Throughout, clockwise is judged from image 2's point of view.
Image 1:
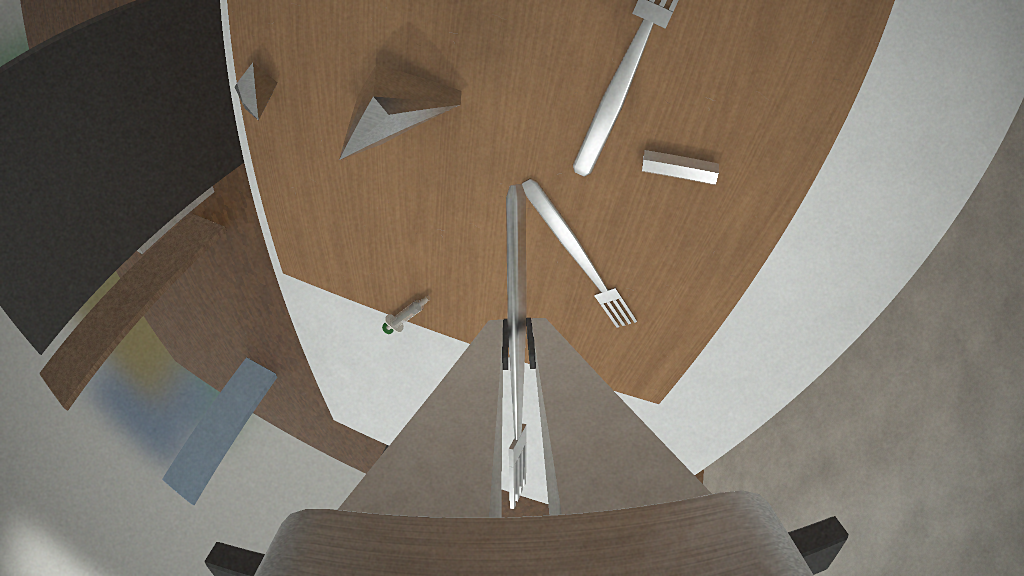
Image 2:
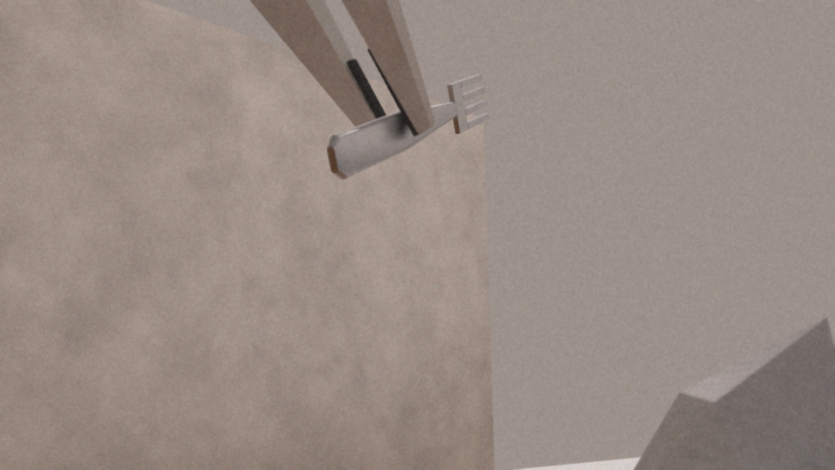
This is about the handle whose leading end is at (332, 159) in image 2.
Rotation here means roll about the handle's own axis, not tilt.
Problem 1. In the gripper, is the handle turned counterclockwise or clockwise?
Clockwise
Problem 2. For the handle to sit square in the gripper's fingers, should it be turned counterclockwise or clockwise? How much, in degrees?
Counterclockwise, 19 degrees
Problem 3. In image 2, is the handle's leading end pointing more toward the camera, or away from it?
Toward
